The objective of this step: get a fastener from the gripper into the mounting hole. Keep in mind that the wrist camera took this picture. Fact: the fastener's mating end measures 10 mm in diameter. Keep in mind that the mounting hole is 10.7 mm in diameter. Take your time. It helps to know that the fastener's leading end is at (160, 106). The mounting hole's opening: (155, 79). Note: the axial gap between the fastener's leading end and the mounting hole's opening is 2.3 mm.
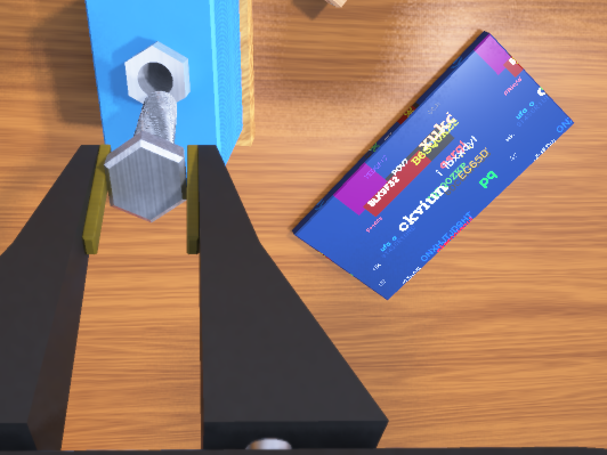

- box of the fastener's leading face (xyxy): [143, 90, 176, 122]
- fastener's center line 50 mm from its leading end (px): (147, 175)
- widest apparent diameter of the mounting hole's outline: 38 px
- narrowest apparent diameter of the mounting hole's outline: 33 px
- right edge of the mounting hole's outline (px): (173, 81)
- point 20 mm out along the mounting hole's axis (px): (130, 104)
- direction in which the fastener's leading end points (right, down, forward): [-0.01, -0.32, 0.95]
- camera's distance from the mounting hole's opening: 16.4 cm
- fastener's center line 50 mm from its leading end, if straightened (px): (85, 192)
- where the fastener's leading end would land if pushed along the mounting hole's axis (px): (162, 103)
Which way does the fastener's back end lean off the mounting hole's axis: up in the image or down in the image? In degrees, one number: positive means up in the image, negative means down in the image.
6
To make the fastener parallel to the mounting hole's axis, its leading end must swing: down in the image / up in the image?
up
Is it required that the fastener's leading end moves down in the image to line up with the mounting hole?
no
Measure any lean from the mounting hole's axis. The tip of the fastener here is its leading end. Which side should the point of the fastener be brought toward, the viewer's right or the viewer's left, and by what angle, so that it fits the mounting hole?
The viewer's right, 15°
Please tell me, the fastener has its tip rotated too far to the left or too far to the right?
Too far to the left.
